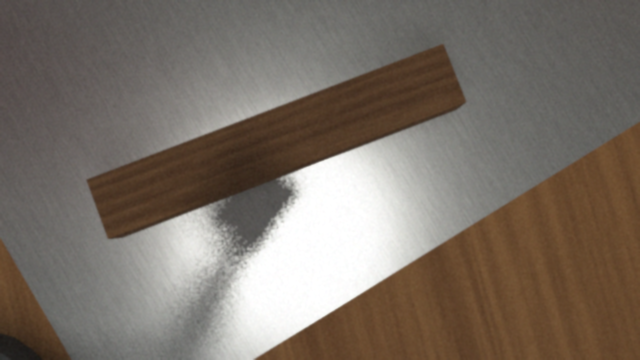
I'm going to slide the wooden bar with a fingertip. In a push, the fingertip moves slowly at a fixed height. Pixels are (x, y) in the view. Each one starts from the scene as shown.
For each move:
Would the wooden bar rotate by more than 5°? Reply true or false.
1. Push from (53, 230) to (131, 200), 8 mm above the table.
false
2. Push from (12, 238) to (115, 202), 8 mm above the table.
false
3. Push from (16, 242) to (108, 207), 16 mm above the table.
false
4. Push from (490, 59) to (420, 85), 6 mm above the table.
false
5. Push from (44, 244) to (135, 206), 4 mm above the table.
false
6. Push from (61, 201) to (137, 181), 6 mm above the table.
false
